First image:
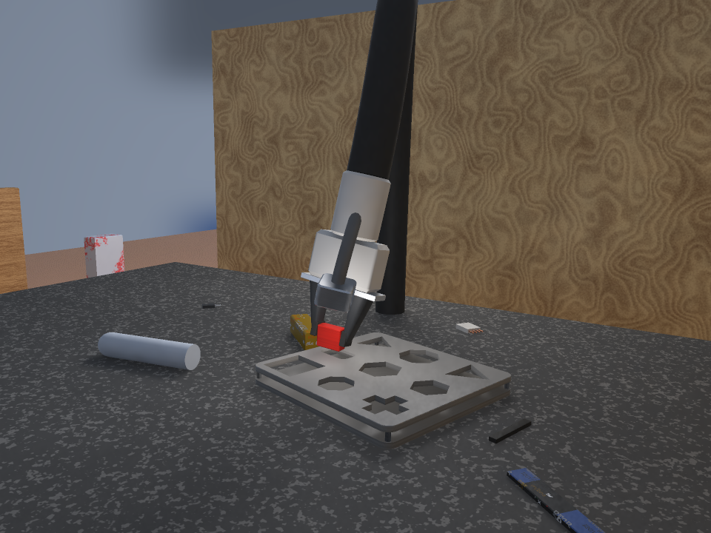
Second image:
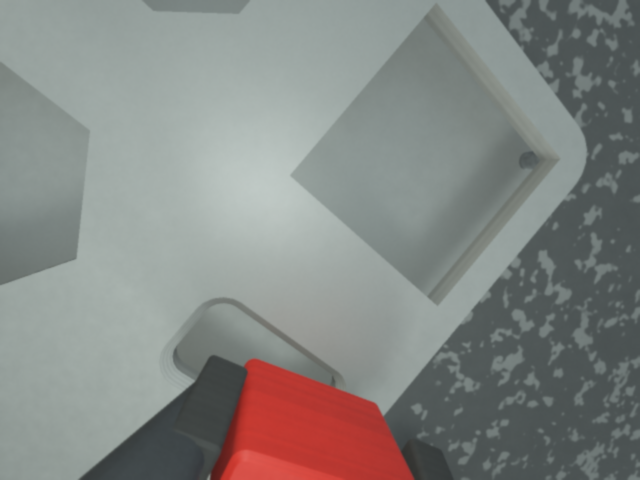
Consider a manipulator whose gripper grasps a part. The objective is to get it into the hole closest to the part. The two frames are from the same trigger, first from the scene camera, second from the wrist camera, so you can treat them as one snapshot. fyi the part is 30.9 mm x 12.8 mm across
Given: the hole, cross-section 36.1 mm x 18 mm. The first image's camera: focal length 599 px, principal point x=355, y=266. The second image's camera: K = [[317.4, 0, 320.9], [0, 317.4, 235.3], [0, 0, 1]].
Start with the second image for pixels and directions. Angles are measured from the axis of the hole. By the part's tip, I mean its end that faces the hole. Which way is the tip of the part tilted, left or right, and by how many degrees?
Right, 3 degrees
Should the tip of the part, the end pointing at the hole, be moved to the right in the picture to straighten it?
No
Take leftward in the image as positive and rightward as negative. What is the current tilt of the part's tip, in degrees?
-3°
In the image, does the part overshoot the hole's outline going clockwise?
No.
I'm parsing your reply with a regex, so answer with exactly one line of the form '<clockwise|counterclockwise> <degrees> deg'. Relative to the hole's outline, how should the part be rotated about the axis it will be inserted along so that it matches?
clockwise 15 deg
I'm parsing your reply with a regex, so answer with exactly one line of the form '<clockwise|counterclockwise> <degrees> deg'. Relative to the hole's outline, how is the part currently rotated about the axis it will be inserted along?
counterclockwise 15 deg
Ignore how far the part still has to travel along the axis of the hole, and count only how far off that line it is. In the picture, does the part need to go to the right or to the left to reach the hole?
It needs to go to the left.
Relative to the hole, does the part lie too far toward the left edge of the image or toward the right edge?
It lies too far toward the right edge.
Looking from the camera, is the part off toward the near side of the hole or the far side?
Far side
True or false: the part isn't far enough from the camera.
False
